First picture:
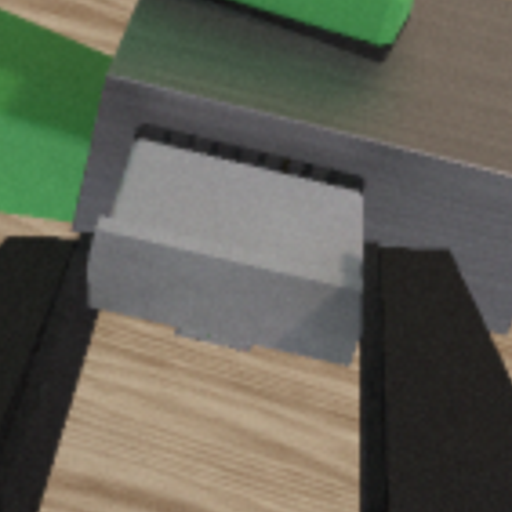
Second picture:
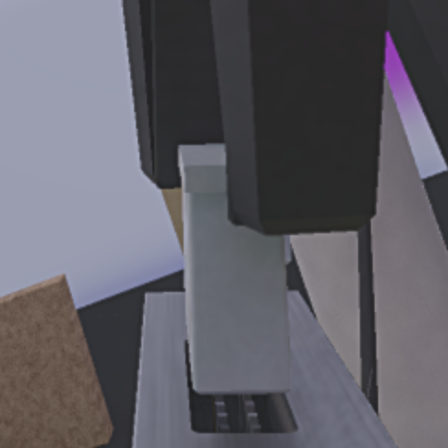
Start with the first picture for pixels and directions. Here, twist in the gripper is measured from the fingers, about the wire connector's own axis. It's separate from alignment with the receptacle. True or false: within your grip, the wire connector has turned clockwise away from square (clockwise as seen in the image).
True
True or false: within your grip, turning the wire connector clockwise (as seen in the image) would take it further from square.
True
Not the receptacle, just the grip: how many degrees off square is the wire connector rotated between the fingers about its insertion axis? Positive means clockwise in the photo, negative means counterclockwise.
14°
